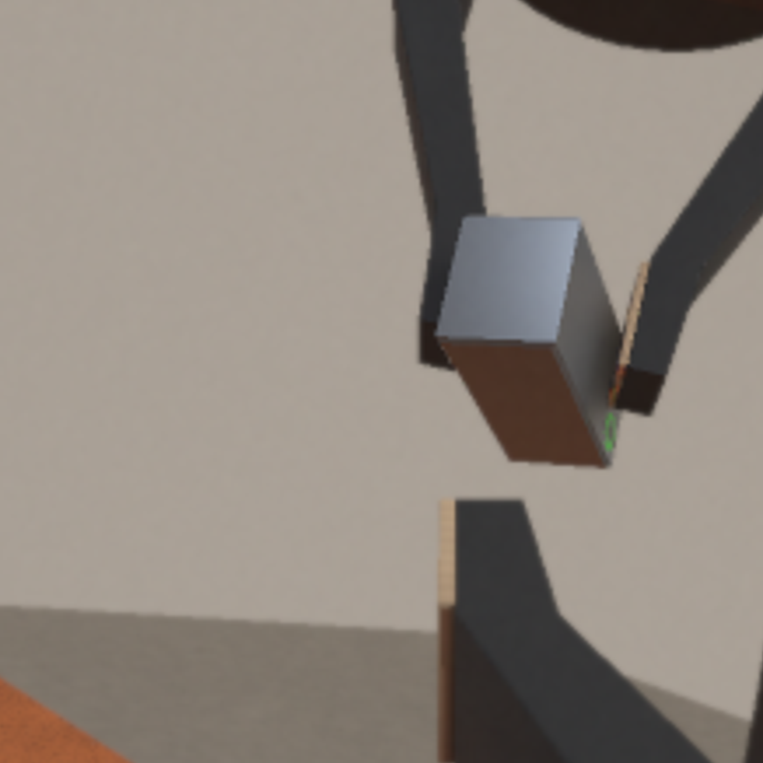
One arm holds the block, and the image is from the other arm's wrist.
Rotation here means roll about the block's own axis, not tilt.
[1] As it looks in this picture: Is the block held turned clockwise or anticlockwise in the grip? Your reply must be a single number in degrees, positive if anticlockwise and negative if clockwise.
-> 18
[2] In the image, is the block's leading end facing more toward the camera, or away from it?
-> Toward
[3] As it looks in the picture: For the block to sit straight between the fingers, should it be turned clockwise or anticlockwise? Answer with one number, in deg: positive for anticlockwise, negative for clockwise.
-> -18
